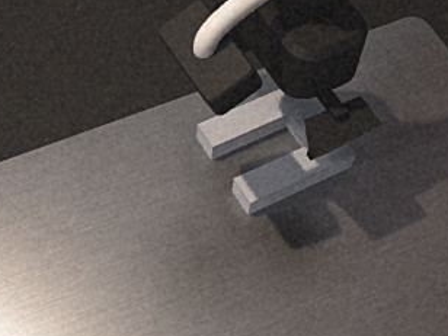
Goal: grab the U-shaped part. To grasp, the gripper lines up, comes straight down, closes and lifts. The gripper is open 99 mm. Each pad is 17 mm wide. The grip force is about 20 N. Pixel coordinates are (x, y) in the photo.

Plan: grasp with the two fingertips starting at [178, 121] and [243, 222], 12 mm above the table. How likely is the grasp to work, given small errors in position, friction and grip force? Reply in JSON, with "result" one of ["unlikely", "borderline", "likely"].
{"result": "borderline"}
